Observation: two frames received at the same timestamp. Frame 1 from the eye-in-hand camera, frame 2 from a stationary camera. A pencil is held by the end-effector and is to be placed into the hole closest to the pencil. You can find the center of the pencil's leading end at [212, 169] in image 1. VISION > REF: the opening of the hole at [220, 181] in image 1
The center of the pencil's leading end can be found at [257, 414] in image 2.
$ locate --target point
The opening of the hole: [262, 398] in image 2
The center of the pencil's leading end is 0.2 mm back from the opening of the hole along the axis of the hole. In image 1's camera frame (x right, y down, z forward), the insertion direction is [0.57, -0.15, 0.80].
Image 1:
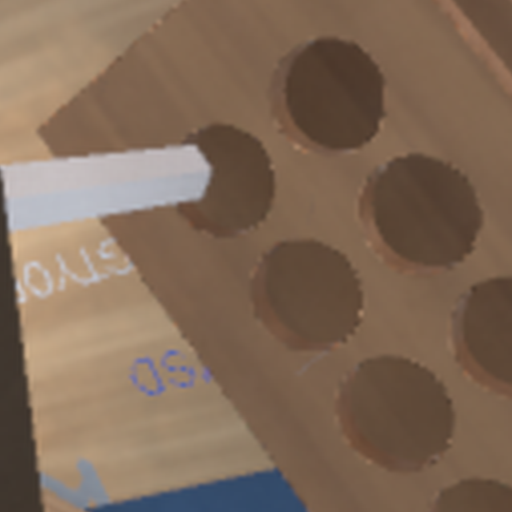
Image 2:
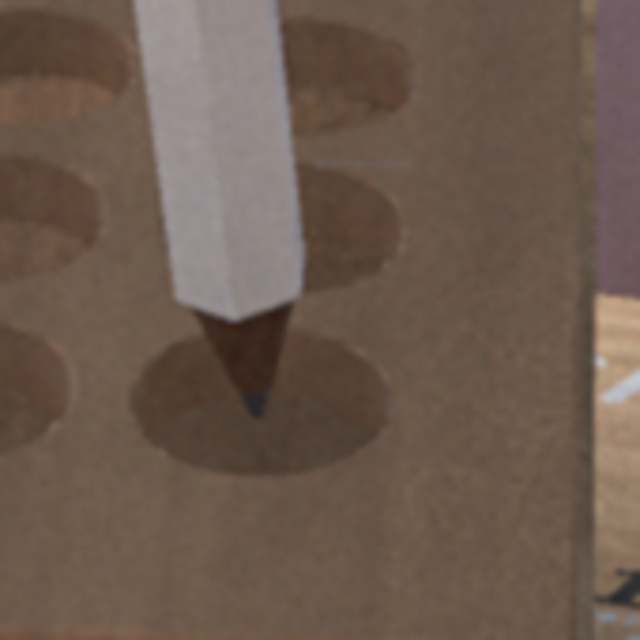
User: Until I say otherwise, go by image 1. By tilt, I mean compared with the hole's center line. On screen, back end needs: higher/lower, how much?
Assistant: Lower, 4°

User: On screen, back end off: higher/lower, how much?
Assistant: Higher, 4°

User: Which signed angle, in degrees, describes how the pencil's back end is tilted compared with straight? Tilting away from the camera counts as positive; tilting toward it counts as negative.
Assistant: -4°

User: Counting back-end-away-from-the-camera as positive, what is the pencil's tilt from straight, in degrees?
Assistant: -4 degrees

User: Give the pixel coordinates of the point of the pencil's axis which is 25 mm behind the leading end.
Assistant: [135, 179]

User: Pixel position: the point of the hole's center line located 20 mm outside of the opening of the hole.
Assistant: [156, 205]

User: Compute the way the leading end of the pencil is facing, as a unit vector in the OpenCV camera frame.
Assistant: [0.55, -0.06, 0.83]

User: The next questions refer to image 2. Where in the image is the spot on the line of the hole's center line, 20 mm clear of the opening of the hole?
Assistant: [258, 104]

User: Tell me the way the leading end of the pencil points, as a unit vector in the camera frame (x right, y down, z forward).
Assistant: [0.08, 0.74, 0.67]

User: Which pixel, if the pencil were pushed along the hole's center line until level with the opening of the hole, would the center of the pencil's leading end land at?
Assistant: [257, 417]

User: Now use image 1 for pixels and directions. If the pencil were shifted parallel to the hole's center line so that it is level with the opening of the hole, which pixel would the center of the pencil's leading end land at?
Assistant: [212, 169]

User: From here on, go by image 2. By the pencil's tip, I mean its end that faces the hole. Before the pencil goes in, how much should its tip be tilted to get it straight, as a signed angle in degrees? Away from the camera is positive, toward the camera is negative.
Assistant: -3°

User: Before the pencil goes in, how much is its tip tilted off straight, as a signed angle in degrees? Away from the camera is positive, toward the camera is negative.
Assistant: +3°

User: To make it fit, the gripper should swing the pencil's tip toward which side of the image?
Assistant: Left
